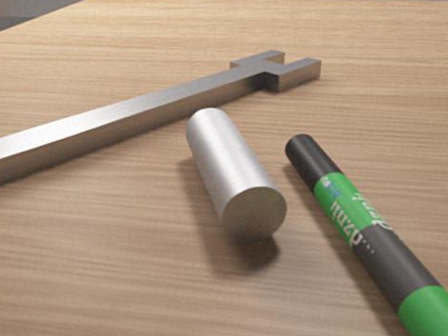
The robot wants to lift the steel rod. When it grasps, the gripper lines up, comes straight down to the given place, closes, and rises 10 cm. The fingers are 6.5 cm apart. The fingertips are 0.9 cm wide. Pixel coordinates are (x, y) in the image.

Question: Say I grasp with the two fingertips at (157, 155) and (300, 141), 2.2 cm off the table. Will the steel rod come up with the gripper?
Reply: No
